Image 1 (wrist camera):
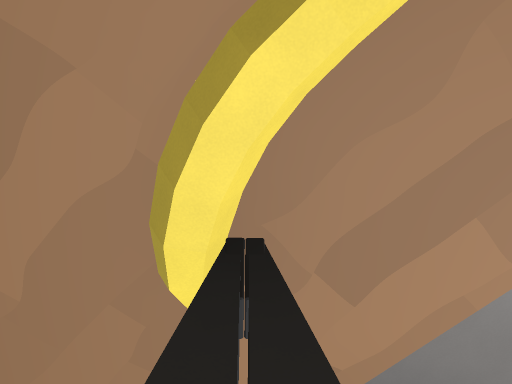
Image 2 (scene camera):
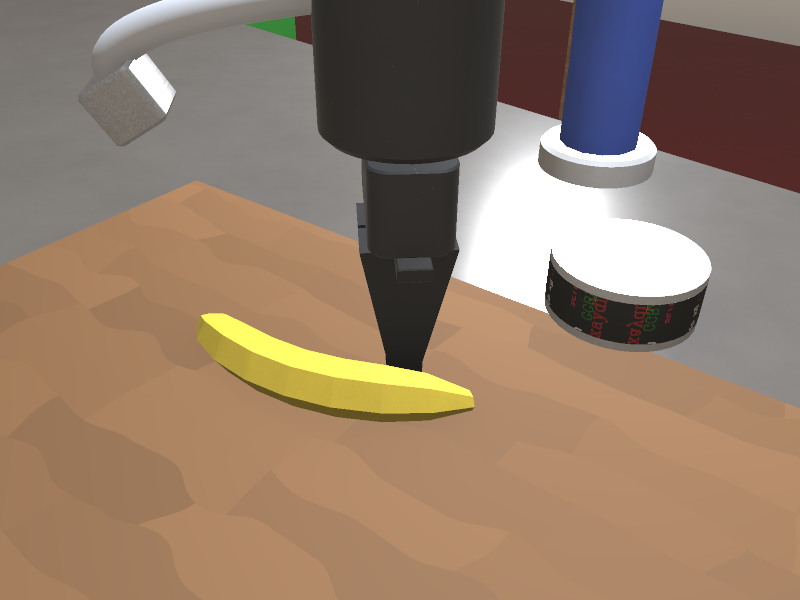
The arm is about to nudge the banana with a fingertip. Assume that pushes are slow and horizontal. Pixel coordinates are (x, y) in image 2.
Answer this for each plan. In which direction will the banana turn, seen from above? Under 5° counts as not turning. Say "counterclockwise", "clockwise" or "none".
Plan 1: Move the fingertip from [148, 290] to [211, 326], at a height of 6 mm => none
